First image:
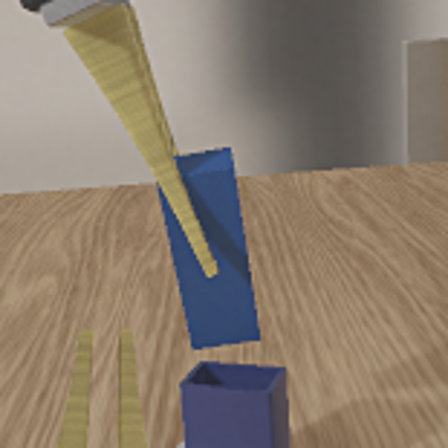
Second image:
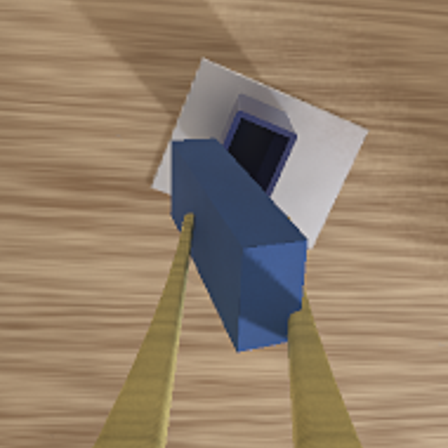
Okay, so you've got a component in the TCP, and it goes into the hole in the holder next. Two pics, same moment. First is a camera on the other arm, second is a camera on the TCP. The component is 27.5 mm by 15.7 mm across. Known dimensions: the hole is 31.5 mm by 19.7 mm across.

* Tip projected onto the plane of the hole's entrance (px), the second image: (195, 168)
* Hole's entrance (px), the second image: (249, 166)

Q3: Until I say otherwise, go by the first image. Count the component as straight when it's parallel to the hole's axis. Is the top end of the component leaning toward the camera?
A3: Yes

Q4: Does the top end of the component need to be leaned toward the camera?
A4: No
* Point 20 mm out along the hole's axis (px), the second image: (249, 181)

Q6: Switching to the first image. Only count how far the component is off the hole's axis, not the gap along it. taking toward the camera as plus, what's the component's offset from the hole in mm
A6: -20.0 mm
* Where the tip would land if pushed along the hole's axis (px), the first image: (226, 356)
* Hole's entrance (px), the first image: (233, 376)
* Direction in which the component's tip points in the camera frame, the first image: [0.17, 0.82, 0.54]
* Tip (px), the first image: (225, 333)
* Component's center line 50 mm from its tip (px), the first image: (206, 229)

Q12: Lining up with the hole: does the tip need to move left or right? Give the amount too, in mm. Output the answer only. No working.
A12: Right, 2.1 mm

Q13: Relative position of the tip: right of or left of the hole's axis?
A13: Left

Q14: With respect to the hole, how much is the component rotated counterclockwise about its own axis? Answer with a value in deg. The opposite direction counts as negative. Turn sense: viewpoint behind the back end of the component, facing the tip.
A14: 21
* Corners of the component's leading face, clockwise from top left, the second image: (170, 140), (215, 138), (212, 209), (170, 213)
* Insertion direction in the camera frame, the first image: [0.08, 0.97, 0.25]
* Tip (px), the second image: (192, 176)

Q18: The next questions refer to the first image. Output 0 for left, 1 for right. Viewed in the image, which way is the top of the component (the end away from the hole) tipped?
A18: 0

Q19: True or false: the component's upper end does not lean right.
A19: true
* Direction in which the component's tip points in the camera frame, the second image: [-0.38, -0.33, 0.86]

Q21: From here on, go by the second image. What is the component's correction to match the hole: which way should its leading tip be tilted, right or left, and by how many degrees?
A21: Right, 19 degrees

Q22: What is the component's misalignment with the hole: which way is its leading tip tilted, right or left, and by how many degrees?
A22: Left, 19 degrees

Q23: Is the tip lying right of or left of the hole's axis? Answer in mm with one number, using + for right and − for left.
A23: -19.7

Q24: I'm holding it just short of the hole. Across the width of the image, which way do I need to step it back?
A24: To the right.
